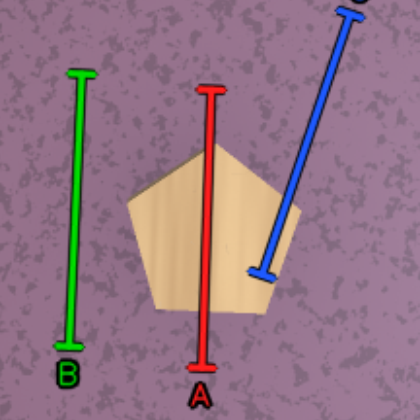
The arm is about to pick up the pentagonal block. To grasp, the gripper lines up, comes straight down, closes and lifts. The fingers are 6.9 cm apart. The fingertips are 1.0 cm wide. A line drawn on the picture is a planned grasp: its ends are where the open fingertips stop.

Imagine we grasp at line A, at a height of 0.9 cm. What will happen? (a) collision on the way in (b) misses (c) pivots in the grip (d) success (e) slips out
d
